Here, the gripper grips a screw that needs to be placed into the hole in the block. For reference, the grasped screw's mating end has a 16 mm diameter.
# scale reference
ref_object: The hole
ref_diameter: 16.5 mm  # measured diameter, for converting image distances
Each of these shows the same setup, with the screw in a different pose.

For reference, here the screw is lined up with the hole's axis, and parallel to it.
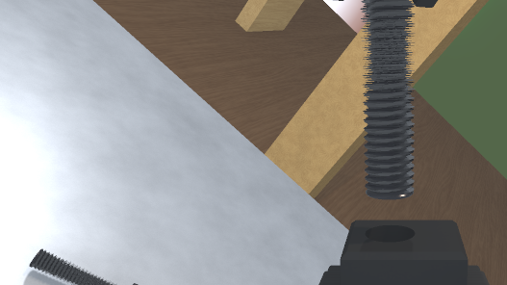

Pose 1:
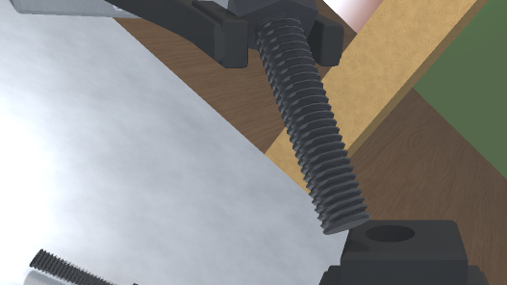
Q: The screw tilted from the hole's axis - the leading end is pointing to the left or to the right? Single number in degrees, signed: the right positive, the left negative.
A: +18

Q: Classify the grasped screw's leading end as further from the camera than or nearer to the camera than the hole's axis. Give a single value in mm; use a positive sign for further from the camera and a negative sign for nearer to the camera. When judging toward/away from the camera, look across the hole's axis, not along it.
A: -10

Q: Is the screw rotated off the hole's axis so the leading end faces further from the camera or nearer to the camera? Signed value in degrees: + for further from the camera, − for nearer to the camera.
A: -26

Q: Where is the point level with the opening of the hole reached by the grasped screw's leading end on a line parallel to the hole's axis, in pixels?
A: [348, 245]

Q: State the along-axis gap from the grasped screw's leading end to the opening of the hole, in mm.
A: 6 mm

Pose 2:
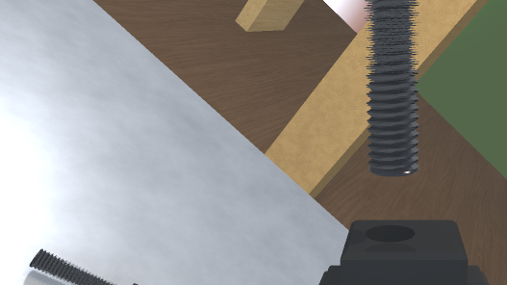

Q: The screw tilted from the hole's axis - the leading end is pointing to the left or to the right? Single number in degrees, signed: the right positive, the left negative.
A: 0

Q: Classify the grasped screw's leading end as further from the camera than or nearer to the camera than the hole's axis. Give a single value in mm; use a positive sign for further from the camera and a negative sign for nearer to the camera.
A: -1

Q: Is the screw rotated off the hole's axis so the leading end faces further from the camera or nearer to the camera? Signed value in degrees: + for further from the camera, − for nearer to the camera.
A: +2

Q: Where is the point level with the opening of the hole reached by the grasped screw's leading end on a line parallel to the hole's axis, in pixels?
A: [394, 234]

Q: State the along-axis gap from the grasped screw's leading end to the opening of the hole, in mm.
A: 21 mm

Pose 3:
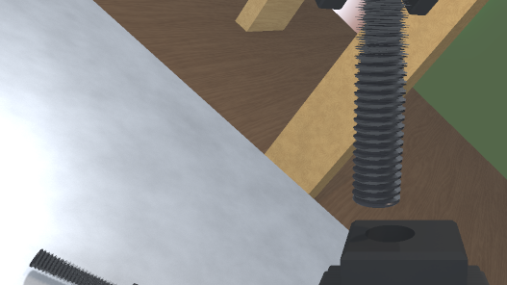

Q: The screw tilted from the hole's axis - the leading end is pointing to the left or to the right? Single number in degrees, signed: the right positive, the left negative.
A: -3

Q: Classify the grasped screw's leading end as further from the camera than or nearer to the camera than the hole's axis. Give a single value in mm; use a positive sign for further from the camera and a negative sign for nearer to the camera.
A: +1

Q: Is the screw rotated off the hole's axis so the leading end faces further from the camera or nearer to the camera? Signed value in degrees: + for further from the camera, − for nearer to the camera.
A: +4

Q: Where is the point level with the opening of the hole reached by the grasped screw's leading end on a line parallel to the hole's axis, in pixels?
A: [376, 232]

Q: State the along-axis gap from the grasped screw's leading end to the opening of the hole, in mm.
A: 11 mm

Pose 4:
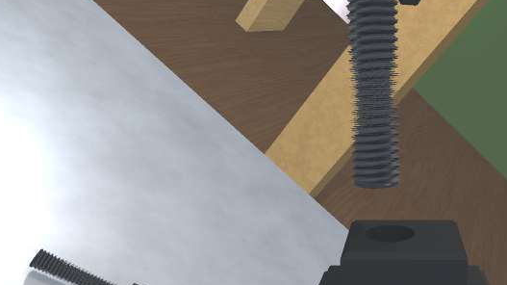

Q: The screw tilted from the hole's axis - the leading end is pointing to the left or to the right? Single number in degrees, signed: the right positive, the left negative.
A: 0

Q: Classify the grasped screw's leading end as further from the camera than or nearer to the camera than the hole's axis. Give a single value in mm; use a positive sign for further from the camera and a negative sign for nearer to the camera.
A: +5

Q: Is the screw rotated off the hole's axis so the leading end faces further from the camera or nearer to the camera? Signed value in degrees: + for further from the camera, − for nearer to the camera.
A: -5

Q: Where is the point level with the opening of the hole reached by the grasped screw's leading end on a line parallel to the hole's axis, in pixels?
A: [377, 228]

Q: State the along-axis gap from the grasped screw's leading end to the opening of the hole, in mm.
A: 15 mm

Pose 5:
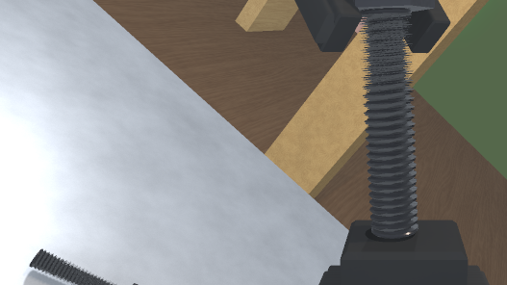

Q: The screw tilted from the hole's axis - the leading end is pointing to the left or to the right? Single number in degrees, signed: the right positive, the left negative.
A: +2

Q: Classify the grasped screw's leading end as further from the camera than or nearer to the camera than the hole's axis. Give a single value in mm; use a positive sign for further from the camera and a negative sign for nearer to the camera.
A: +1

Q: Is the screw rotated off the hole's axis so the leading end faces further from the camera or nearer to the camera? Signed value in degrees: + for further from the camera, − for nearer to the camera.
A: 0

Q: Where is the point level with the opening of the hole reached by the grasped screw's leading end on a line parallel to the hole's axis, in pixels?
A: [394, 231]

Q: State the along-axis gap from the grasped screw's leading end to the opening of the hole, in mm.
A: 0 mm

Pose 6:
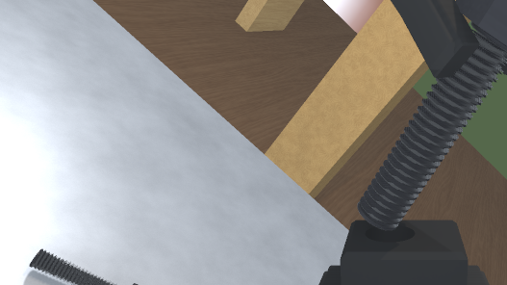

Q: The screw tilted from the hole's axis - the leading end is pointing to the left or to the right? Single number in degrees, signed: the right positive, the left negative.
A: -31

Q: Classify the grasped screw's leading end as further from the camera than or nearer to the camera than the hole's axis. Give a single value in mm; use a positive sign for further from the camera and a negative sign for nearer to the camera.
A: +6

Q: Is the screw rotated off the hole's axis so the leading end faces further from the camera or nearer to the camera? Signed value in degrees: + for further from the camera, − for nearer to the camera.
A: +12

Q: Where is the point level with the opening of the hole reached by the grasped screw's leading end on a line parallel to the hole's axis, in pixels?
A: [376, 227]

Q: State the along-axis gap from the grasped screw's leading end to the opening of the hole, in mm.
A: 4 mm

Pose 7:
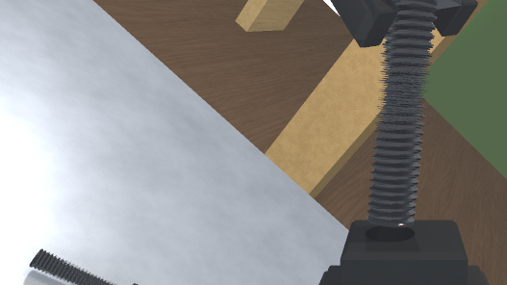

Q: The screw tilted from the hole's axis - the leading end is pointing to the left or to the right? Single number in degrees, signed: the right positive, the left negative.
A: -6

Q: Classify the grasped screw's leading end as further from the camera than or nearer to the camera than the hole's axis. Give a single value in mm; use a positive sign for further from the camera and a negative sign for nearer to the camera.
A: 0

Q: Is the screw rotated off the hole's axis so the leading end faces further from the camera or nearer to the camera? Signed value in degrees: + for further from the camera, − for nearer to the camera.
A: -4

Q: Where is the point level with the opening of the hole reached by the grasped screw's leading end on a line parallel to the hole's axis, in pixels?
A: [390, 233]

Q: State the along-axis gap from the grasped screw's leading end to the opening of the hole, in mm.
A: 4 mm
